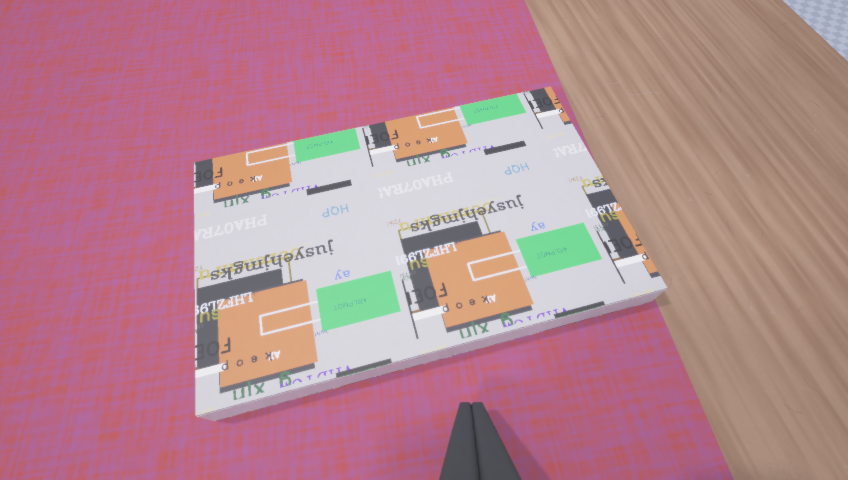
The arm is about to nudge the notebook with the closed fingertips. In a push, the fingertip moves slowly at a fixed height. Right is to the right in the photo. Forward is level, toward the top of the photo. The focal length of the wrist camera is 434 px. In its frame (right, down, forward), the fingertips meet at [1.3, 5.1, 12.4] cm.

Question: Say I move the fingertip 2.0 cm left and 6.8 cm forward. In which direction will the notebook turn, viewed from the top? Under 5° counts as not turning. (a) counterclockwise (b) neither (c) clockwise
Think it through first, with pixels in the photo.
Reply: The push goes from [470, 418] to [405, 217].
In the photo, it goes mostly up.
The center of mass is at [408, 228].
The push's line passes through the center of mass.
Pushing up, through the center of mass, slides it with almost no turn.
Answer: b
